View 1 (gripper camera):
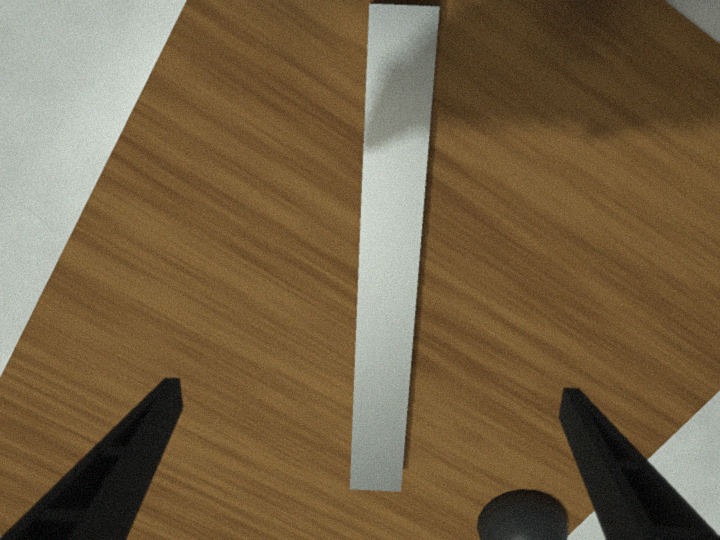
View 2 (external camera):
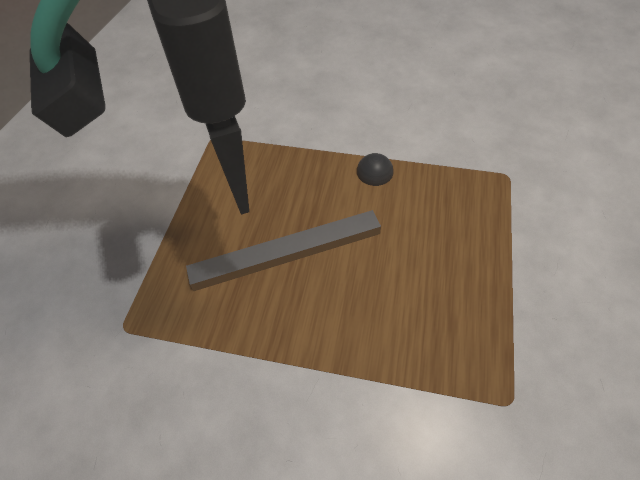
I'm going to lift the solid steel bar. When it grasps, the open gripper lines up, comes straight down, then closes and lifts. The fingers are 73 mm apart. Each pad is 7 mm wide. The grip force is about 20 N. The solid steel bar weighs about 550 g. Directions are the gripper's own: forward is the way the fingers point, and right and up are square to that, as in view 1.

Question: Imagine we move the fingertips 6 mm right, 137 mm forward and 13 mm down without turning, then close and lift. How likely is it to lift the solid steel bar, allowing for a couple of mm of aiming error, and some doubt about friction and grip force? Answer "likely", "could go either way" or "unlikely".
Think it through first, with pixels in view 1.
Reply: Open fingertips: [298, 226] and [481, 230]
Their height above the table: 5 mm
Way in: clear.
The fingers overlap it by 9 mm from their tips.
Width at the pads: 23 mm
Once gripped, the pads press on it head-on.
Weight: about 550 g
Center of mass: [387, 279], 21 mm horizontally from the middle of where it's gripped
The pads can hold that.
Answer: likely

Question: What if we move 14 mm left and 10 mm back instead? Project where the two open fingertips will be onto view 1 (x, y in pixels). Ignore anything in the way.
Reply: [88, 423] and [496, 434]

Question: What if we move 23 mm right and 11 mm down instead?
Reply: [303, 442] and [672, 452]
